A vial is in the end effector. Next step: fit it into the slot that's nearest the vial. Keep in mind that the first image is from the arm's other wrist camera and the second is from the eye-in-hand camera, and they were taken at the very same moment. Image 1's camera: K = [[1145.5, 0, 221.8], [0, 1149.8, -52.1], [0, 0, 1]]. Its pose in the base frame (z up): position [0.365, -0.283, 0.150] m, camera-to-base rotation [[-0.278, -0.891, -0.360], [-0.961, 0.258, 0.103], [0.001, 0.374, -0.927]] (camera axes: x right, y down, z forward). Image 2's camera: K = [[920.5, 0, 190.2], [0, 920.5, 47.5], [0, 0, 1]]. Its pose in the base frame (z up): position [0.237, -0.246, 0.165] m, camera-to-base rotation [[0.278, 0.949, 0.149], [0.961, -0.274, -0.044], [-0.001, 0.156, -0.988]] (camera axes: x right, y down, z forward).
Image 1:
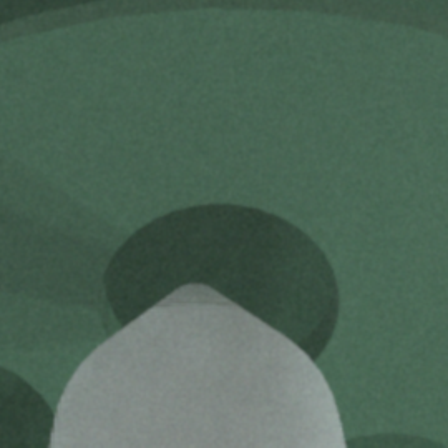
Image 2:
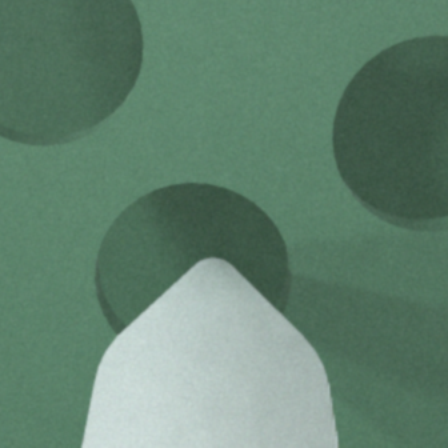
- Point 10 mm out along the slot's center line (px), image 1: (219, 370)
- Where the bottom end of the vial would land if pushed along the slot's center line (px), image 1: (194, 306)
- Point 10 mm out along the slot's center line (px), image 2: (193, 310)
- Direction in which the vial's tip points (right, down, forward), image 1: [-0.03, -0.20, 0.98]
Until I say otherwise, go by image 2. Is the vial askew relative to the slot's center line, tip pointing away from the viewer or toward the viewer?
Toward
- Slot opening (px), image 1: (219, 305)
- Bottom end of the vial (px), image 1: (194, 310)
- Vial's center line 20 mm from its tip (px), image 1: (196, 421)
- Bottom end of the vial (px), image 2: (213, 279)
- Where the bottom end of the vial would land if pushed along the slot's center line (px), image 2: (213, 276)
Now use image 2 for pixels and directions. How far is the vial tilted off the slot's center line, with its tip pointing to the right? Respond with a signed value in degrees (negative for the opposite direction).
2.1
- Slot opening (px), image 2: (193, 277)
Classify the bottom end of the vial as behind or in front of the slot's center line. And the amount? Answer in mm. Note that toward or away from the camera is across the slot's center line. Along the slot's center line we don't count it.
0.0 mm
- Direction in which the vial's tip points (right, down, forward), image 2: [0.03, -0.33, 0.94]
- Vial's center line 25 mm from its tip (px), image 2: (211, 410)
